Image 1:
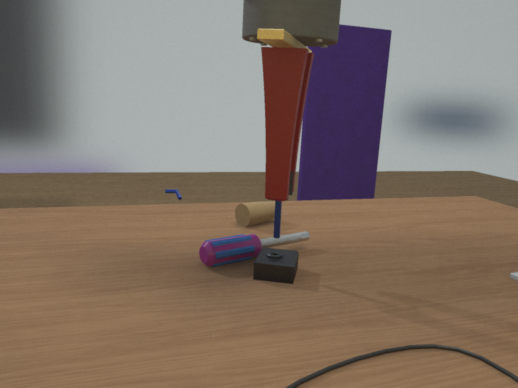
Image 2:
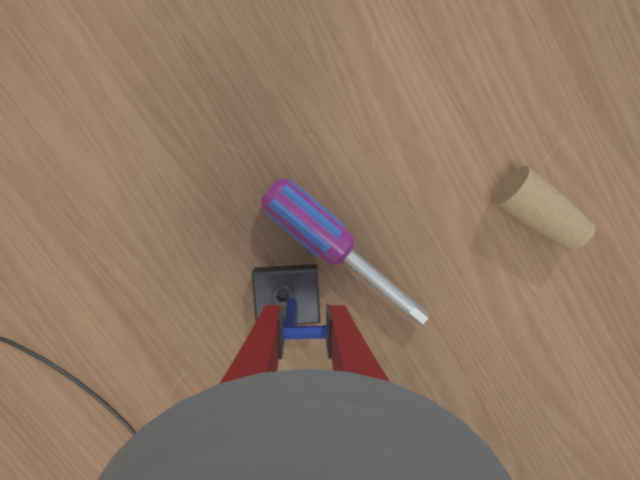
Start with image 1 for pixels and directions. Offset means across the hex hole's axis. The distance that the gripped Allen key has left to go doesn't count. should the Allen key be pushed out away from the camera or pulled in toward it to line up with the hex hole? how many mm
pulled in toward the camera, 5 mm
